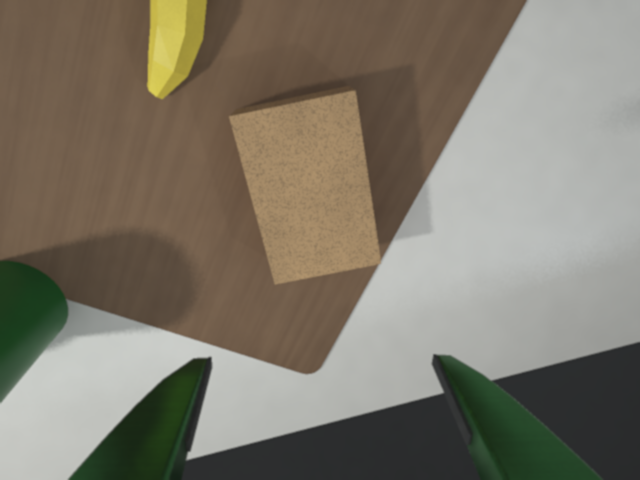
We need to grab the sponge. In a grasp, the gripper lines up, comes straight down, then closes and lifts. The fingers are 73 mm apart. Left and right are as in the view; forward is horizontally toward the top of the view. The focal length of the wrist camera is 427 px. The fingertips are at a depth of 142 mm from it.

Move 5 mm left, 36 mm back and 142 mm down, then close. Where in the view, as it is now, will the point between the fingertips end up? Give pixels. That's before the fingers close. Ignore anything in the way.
(303, 262)

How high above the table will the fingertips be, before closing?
7 mm

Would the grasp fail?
Yes.

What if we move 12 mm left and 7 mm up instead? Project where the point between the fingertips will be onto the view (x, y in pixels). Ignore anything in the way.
(288, 377)
